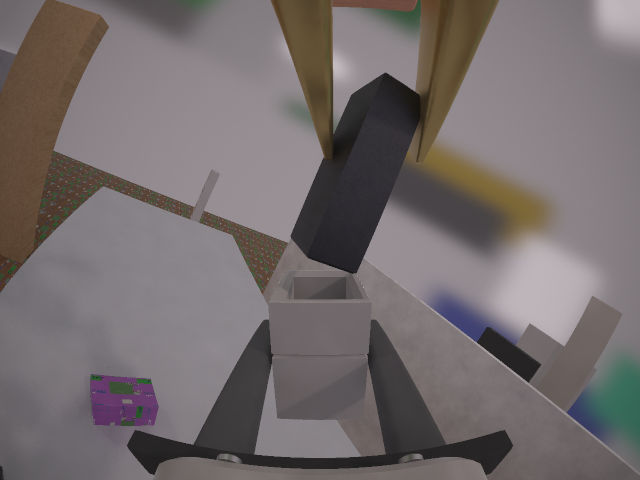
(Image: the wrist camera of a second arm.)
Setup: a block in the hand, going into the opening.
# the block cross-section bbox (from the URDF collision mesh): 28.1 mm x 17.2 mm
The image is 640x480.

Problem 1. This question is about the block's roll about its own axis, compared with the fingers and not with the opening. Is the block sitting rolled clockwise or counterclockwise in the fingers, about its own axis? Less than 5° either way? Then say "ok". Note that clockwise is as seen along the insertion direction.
Counterclockwise
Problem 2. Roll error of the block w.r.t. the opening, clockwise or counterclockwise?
Counterclockwise
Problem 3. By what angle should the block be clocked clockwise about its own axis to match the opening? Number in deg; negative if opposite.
17
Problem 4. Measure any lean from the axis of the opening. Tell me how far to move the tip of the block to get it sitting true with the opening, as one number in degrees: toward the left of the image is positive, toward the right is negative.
-23°
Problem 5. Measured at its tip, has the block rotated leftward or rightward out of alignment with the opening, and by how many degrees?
Leftward, 23°
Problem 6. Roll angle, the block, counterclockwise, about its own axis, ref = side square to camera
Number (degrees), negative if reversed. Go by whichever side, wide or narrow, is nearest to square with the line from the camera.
20
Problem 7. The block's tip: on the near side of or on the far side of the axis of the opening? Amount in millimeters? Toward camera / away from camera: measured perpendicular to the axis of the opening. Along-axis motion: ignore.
Near side, 0.8 mm
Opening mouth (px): (320, 282)
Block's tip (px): (319, 254)
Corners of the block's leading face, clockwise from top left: (291, 239), (327, 252), (352, 273), (307, 258)
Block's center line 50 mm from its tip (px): (374, 124)
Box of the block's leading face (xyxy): [291, 239, 352, 273]
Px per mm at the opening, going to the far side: 0.8
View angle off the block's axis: 82°
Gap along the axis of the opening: 10.2 mm
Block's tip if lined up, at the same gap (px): (320, 254)
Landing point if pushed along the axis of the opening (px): (319, 283)
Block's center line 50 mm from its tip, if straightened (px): (319, 111)
